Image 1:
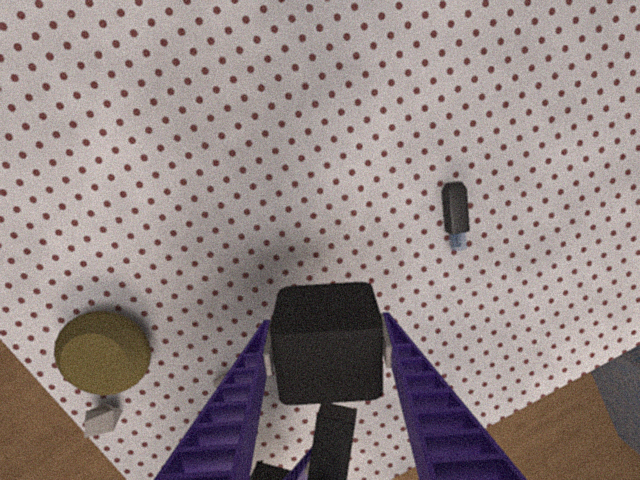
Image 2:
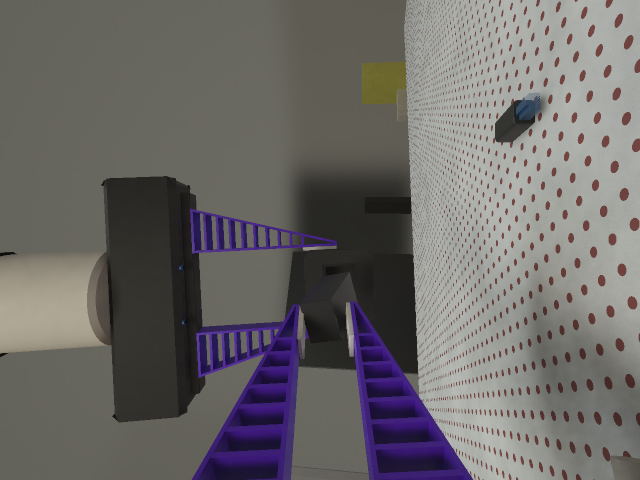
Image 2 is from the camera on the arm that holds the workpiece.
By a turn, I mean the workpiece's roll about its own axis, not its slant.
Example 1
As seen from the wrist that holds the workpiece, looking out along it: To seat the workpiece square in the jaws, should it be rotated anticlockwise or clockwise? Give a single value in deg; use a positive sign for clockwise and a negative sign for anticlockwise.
12.2

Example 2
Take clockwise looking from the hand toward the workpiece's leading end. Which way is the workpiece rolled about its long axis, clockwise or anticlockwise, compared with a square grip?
Anticlockwise
